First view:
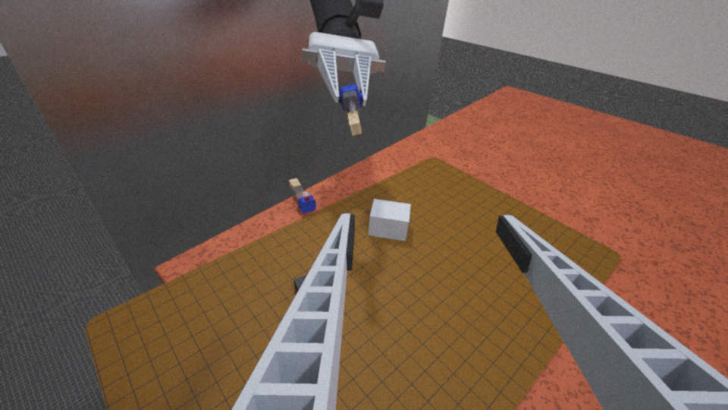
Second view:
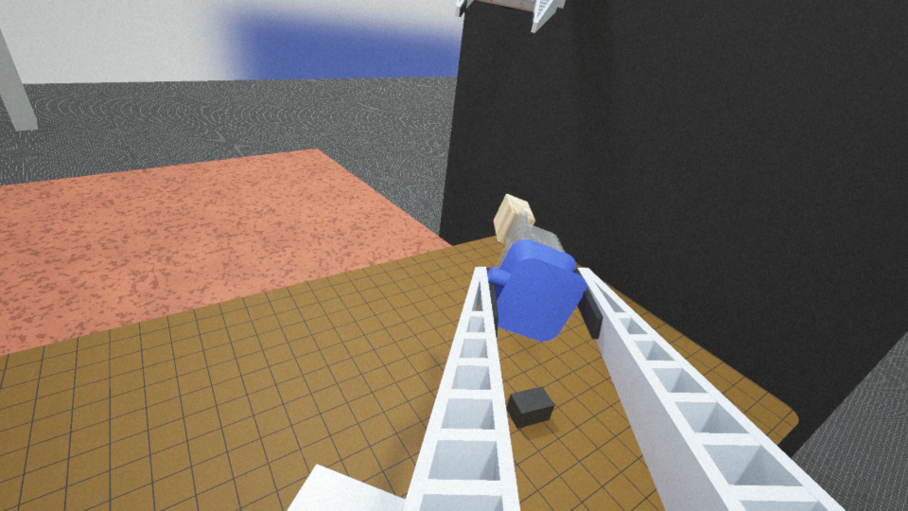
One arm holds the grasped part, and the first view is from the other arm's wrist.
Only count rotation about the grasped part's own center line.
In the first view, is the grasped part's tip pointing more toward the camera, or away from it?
Toward

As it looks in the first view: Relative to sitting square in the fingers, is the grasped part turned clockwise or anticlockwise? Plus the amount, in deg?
21.7° anticlockwise
